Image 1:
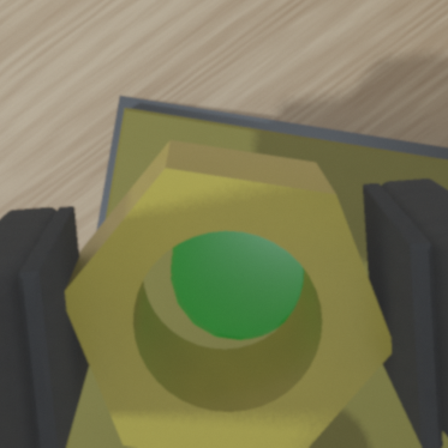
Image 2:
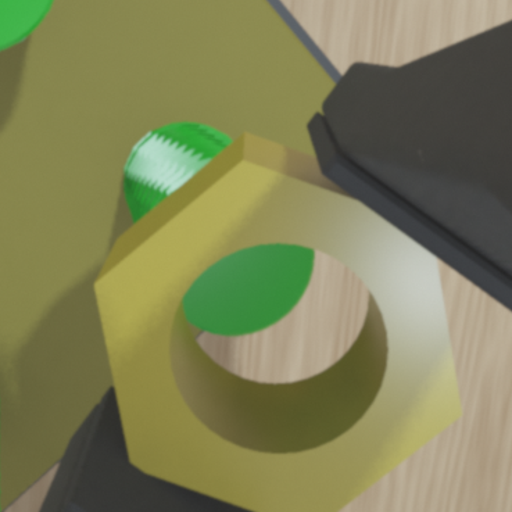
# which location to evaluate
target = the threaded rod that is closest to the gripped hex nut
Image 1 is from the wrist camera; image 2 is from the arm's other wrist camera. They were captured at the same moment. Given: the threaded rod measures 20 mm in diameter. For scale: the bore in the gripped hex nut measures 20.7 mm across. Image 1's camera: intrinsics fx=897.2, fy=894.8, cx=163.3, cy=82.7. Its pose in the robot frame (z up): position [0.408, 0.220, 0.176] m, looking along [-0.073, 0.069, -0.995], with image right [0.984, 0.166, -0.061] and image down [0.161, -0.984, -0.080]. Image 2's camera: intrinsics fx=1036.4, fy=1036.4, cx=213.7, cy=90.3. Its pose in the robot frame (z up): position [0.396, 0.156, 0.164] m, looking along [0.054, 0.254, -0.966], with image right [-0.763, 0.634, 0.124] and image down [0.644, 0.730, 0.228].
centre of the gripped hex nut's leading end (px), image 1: (223,271)
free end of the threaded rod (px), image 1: (237,270)
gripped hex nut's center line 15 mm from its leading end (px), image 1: (226,315)
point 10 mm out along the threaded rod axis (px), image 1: (231,279)
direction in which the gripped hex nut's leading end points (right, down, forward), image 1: [0.04, -0.12, 0.99]
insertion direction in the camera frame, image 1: [0.15, 0.10, 0.98]
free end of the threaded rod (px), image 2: (239,262)
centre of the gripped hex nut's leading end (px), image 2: (274,293)
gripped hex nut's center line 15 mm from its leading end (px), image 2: (277,342)
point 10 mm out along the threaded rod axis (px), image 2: (259,292)
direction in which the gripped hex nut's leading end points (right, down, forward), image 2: [0.04, -0.12, 0.99]
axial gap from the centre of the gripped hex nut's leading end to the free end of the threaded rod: 11.1 mm
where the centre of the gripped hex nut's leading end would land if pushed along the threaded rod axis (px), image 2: (251,261)
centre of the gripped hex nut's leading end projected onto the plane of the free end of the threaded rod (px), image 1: (230,263)
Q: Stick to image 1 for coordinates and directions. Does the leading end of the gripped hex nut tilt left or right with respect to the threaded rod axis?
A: left
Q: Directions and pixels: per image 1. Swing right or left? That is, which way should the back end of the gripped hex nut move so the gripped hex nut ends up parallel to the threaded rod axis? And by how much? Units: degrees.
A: left, 6°
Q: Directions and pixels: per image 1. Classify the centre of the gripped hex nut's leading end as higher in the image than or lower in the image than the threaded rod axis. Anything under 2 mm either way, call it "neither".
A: neither
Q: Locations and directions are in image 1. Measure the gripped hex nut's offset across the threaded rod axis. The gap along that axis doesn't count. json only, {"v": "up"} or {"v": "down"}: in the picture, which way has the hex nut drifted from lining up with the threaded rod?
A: {"v": "up"}
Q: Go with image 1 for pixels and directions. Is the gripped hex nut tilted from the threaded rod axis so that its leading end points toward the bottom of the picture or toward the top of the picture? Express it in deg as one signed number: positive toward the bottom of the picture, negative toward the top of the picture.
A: -12
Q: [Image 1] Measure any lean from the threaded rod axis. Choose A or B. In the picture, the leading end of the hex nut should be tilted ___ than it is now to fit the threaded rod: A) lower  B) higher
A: A
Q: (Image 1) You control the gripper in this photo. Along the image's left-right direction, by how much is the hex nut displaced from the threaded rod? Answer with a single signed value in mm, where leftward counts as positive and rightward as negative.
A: +1.0 mm
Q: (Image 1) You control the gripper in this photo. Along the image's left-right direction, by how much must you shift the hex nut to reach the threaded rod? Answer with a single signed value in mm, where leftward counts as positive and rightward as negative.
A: -1.0 mm
